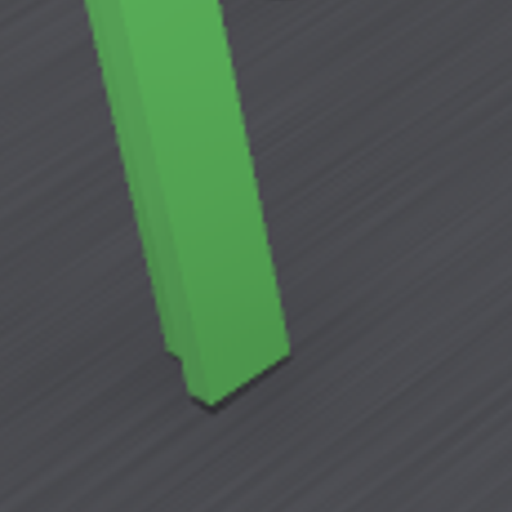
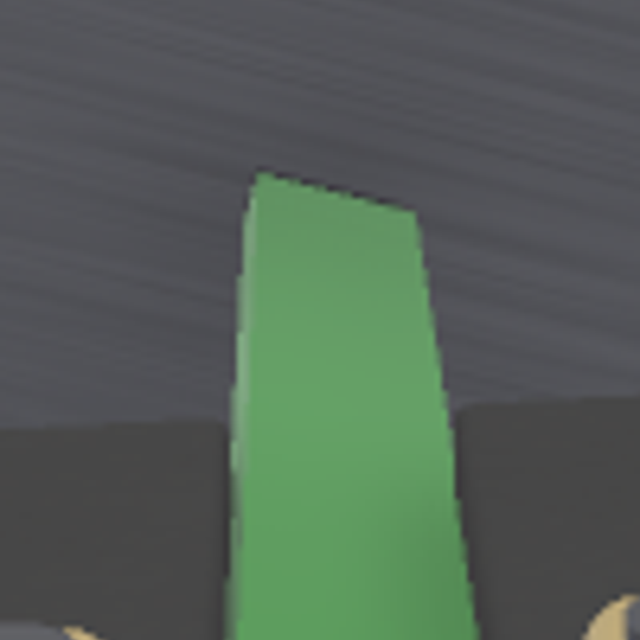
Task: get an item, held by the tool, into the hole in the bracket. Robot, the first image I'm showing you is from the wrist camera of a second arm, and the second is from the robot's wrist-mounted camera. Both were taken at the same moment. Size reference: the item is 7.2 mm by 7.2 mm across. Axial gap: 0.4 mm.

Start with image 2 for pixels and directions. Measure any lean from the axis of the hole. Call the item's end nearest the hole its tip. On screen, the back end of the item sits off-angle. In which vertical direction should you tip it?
Up
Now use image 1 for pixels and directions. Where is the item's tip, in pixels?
(216, 359)
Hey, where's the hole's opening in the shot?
(217, 364)
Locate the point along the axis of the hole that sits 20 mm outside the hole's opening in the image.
(165, 132)
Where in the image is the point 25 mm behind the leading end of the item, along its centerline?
(146, 46)
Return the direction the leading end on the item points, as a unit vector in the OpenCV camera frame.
[0.06, 0.77, 0.64]
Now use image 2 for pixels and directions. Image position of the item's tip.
(315, 269)
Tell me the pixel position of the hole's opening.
(315, 267)
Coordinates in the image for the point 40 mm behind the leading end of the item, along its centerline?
(324, 547)
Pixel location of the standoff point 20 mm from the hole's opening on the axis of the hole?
(351, 358)
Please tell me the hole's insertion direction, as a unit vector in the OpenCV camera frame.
[-0.12, -0.15, 0.98]
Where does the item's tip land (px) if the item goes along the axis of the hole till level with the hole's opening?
(315, 267)
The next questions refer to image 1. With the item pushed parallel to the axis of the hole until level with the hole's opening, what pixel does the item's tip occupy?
(217, 364)
